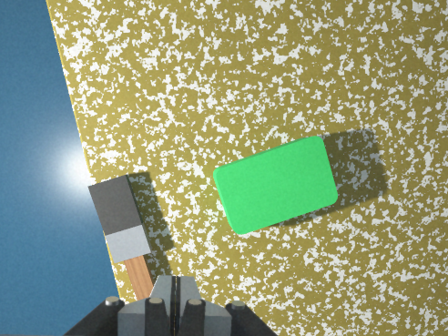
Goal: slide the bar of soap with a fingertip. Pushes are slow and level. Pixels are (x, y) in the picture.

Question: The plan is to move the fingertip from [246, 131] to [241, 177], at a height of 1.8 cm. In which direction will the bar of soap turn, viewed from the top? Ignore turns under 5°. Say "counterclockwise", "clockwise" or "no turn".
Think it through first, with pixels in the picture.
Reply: In the picture, it goes mostly down.
The center of mass is at [272, 185].
The push's line passes left of the center of mass.
Pushing down, left of the center of mass, turns it counterclockwise.
Answer: counterclockwise
